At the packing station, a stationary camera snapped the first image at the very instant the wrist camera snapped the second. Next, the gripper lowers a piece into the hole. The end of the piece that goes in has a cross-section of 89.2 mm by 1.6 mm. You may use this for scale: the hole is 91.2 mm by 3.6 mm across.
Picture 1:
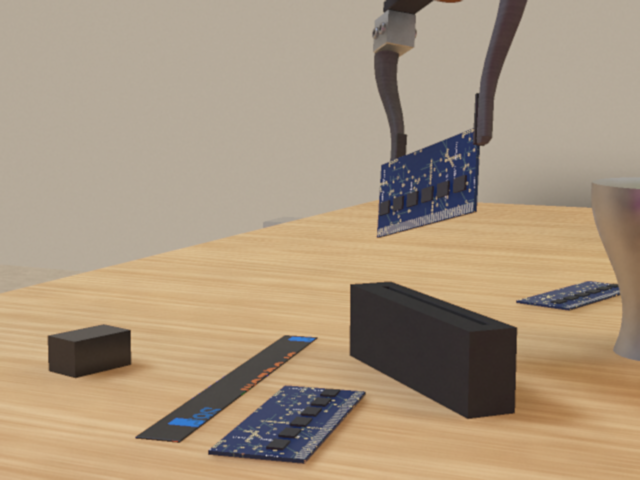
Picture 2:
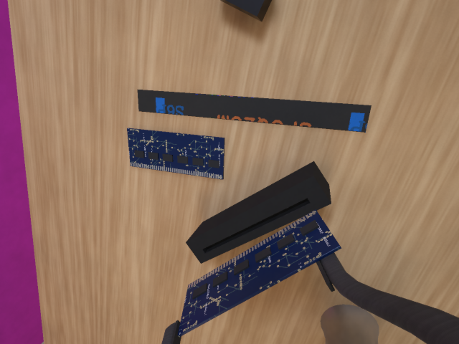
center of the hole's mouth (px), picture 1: (432, 303)
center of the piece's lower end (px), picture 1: (422, 226)
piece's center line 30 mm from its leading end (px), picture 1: (426, 158)
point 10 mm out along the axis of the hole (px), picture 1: (432, 280)
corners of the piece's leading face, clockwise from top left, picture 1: (378, 237), (470, 212), (474, 213), (381, 237)
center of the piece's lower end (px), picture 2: (249, 249)
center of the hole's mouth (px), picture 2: (250, 228)
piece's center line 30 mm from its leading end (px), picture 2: (253, 287)
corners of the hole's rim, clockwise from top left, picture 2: (202, 249), (306, 198), (309, 203), (205, 253)
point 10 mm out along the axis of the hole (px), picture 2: (247, 236)
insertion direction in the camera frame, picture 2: [0.30, -0.30, 0.91]
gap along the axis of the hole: 32.4 mm
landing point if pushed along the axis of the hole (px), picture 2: (260, 223)
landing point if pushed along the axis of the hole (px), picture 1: (421, 300)
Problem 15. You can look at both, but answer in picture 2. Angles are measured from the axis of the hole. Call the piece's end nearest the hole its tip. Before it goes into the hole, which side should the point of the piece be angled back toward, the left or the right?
It should be angled back toward the right.
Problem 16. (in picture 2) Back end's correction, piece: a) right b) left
b
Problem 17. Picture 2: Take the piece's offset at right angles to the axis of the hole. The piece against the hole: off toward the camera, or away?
toward the camera
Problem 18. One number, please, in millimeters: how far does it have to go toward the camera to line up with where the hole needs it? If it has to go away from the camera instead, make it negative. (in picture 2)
-7.2 mm
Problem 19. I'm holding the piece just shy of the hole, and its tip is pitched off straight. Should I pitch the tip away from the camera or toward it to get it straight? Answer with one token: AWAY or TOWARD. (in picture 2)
TOWARD
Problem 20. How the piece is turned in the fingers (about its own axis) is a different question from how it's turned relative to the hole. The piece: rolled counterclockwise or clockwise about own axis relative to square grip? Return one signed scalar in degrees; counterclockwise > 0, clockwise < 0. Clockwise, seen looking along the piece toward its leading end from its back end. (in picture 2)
3
